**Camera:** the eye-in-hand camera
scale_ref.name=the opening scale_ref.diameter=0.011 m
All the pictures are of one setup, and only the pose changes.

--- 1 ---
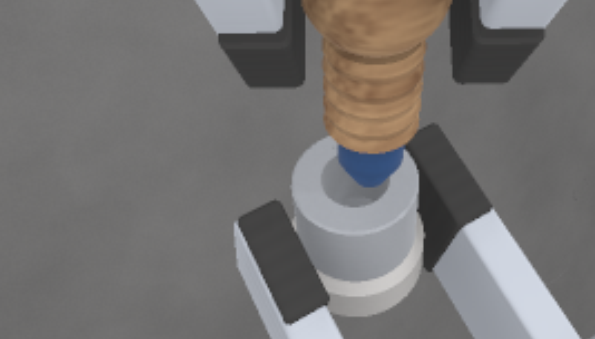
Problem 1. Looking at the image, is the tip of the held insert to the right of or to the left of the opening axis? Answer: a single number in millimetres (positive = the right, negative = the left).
2.3

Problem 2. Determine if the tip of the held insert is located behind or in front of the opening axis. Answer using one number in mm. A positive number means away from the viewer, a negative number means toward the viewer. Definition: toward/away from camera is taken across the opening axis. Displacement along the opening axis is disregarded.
-1.6
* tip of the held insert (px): (369,174)
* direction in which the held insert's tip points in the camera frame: [-0.03, 0.78, 0.63]

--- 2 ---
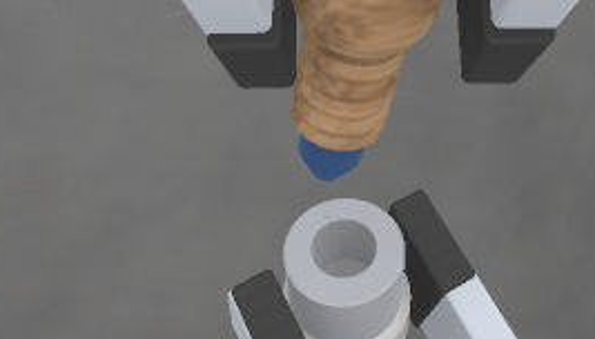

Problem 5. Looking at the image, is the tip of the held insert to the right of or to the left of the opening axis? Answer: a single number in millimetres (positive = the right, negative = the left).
-2.0

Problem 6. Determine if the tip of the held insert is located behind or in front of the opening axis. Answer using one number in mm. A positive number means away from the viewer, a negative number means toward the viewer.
3.9
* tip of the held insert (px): (326,168)
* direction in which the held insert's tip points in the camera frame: [-0.19, 0.75, 0.64]

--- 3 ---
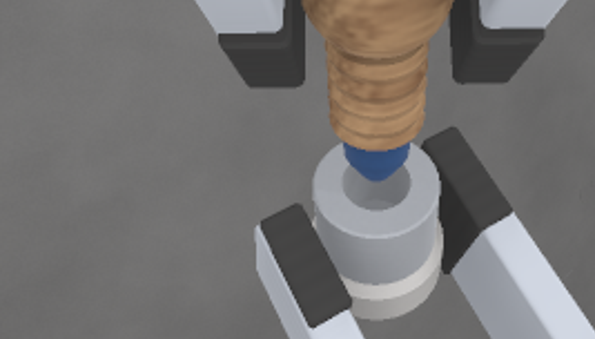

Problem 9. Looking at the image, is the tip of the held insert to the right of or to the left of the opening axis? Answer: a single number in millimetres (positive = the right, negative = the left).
0.0

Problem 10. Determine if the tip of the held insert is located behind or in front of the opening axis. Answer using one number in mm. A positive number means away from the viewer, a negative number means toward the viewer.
0.0
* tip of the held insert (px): (376,168)
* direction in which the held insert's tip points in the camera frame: [-0.01, 0.75, 0.66]

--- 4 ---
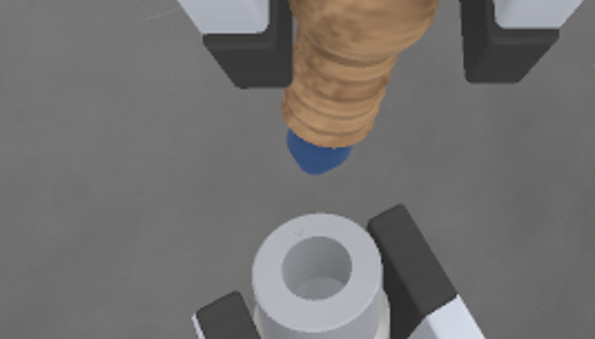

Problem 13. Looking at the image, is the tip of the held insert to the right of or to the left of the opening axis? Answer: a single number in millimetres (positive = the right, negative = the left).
1.0

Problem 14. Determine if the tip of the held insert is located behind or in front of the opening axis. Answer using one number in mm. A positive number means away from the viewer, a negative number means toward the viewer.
10.7
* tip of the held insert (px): (313,161)
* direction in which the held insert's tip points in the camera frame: [-0.23, 0.72, 0.66]
